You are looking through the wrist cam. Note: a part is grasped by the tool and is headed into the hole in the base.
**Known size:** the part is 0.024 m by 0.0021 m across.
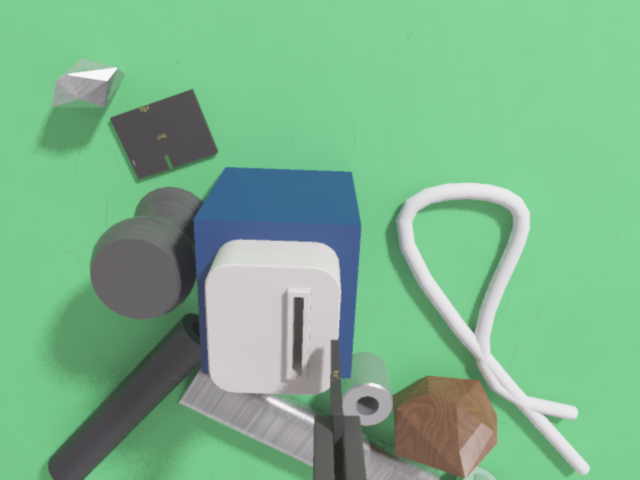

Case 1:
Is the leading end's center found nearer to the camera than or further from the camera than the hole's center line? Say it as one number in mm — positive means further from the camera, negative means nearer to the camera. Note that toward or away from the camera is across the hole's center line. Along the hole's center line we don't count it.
11.1
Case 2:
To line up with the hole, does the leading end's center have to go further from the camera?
No
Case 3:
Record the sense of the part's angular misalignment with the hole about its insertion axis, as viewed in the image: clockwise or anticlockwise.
anticlockwise
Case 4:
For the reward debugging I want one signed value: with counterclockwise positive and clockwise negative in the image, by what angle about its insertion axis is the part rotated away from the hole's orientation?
2°
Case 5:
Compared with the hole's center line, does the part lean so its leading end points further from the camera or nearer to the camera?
Further
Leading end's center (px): [334, 378]
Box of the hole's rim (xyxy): [291, 296, 304, 376]
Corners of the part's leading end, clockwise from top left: [330, 339], [338, 339], [337, 415], [329, 415]
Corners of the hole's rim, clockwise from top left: [293, 296], [304, 297], [301, 376], [291, 375]
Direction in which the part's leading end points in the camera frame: [0.00, -0.33, 0.95]
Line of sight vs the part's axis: 33°
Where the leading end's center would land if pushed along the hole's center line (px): [333, 372]
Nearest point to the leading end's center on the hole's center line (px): [297, 342]
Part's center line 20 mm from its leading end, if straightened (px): [335, 429]
